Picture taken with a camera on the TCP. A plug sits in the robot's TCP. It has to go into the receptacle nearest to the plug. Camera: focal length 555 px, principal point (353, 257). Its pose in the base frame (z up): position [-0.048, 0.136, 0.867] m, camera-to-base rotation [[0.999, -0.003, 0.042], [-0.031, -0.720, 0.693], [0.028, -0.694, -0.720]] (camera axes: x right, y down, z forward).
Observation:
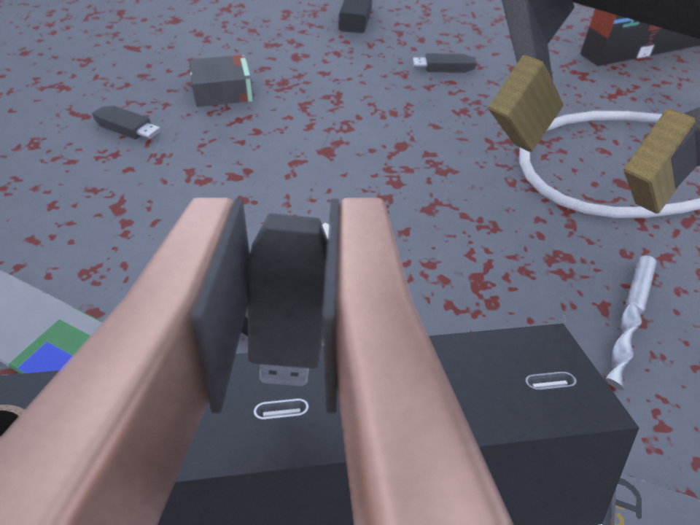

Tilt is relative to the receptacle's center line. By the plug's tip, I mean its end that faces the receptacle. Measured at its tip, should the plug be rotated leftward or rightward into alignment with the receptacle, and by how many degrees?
Rightward, 5.5°
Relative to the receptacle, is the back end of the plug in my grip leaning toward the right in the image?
Yes
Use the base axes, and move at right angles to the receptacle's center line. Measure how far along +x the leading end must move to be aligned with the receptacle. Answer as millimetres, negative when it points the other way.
-0.9
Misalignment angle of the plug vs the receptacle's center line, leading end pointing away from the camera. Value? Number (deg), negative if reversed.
9.4
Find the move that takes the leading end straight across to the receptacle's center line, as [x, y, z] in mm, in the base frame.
[-0.9, -0.1, 0.0]
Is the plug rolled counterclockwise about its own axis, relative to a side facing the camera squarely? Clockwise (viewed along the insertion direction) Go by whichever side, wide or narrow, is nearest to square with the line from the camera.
no
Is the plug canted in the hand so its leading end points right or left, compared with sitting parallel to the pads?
left
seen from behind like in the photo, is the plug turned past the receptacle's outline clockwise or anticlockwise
clockwise
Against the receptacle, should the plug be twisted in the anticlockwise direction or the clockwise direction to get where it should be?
anticlockwise
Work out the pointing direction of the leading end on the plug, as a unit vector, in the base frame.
[-0.09, -0.10, -0.99]
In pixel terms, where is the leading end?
(283, 379)
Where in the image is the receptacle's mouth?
(281, 408)
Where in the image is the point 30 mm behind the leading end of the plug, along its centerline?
(291, 246)
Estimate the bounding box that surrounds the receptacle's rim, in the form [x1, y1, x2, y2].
[256, 400, 306, 417]
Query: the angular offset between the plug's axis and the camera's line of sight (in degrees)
37.3°
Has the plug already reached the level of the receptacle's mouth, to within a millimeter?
no
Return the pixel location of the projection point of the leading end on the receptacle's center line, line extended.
(278, 380)
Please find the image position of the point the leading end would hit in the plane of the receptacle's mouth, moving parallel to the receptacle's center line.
(286, 408)
